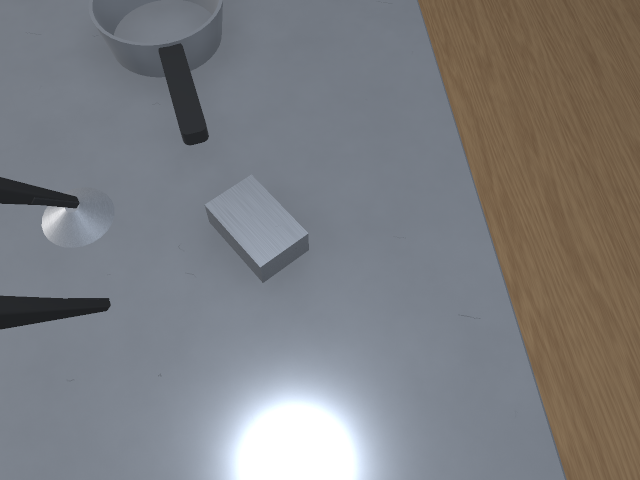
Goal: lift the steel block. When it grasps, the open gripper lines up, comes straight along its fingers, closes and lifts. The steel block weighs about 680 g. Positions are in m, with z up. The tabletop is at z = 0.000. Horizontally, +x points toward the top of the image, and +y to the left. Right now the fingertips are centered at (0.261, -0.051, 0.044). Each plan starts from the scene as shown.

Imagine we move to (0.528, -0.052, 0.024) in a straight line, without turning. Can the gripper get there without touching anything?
No

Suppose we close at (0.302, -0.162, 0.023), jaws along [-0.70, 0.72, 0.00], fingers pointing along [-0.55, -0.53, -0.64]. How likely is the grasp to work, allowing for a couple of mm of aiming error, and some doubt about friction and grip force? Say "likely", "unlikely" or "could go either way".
likely

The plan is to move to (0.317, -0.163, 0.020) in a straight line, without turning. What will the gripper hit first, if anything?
The steel block

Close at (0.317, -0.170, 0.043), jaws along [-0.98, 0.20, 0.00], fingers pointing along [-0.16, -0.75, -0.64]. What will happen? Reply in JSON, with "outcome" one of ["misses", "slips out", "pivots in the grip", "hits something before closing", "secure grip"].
{"outcome": "misses"}

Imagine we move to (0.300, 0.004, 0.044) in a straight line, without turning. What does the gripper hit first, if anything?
Nothing

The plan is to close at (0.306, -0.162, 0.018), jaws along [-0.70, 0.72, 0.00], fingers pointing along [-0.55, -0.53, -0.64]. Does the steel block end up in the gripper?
Yes
